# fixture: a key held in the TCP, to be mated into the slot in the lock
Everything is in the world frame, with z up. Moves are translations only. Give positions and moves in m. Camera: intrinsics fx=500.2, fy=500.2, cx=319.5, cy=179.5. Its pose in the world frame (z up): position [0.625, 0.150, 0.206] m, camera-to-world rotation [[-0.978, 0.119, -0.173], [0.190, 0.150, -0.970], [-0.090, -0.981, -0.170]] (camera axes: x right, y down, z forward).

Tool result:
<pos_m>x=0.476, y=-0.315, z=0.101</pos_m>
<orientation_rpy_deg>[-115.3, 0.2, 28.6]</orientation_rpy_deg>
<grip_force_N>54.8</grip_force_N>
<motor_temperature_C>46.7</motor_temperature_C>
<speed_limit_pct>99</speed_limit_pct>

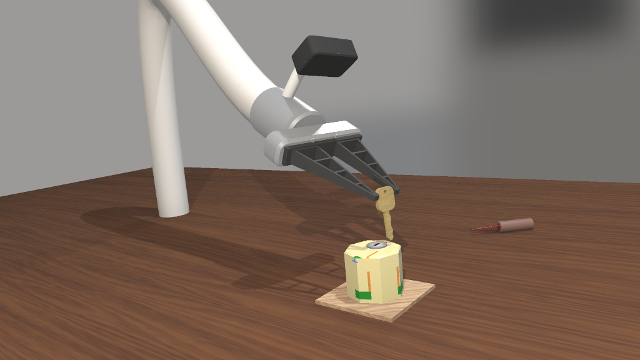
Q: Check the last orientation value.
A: [-115.3, 0.2, 28.6]
